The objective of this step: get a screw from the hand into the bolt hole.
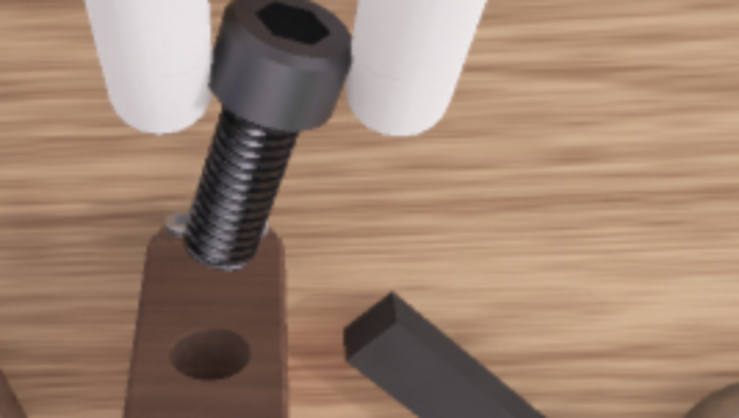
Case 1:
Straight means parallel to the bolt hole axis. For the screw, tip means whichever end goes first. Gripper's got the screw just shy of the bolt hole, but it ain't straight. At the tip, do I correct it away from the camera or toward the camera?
Toward

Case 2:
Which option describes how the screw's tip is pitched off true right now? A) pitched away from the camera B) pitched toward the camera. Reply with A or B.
A

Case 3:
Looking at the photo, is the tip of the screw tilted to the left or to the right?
To the left.

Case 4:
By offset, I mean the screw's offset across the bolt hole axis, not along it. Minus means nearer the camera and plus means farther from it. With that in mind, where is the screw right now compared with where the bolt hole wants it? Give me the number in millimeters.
+1.9 mm

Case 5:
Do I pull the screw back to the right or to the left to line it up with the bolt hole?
left

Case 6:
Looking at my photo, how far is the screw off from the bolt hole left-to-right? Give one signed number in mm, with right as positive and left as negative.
+1.3 mm
